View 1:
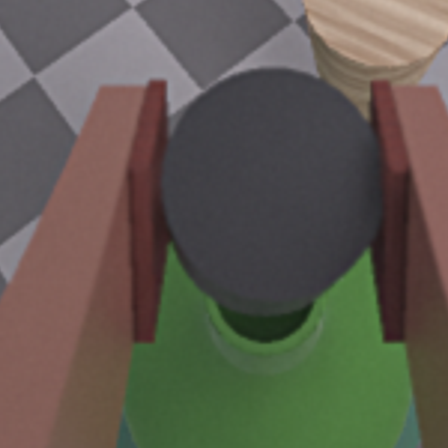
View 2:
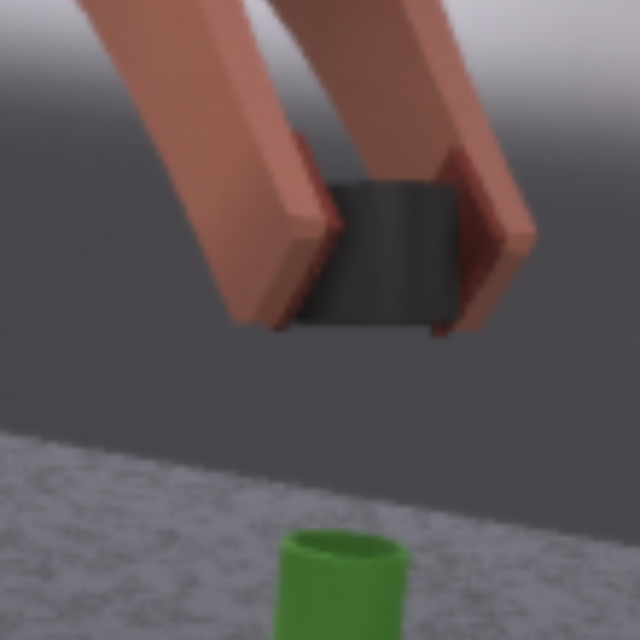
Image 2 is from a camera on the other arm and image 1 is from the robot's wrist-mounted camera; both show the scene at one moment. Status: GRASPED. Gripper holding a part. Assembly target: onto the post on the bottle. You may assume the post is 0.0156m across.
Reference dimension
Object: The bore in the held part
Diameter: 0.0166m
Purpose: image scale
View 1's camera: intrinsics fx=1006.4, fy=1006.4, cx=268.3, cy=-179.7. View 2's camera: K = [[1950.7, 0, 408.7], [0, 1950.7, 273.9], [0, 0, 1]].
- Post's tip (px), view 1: (265, 286)
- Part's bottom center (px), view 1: (264, 208)
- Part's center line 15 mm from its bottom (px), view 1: (273, 180)
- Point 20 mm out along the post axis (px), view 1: (264, 240)
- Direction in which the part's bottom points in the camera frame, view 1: [-0.06, 0.50, 0.86]
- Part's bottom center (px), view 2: (375, 323)
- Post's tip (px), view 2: (346, 543)
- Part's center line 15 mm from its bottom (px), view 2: (374, 197)
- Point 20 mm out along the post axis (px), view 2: (363, 380)
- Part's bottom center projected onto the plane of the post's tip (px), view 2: (351, 546)
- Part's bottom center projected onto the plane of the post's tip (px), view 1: (264, 275)
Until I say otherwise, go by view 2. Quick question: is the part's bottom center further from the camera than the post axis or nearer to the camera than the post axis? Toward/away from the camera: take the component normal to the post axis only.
Nearer
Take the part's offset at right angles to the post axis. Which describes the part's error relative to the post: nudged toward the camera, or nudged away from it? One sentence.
It's nudged toward the camera.
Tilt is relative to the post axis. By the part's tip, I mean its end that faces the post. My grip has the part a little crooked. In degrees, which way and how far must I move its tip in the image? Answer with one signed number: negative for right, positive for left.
7°
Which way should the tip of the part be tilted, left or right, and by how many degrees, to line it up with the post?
Left, 7 degrees
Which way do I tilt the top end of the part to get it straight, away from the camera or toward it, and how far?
Toward the camera, 5 degrees
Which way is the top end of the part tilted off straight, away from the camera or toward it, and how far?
Away from the camera, 5 degrees
